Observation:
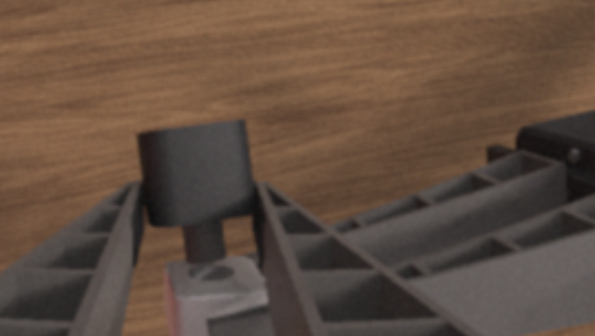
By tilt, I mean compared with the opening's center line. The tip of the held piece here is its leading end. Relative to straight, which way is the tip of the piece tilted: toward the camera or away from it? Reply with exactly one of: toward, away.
toward
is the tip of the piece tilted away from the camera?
no
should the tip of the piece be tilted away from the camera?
yes
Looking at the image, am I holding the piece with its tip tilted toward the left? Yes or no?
No
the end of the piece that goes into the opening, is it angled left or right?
right
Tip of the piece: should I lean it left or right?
Left.
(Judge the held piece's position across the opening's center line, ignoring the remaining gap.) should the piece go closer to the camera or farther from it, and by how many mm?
closer to the camera, 4.2 mm
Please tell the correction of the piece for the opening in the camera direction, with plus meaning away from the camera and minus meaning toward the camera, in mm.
-4.2 mm
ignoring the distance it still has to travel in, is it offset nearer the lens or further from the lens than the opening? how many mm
further from the lens, 4.2 mm
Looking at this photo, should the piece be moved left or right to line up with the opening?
It should be moved right.
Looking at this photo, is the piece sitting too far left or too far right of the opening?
It's sitting too far left.
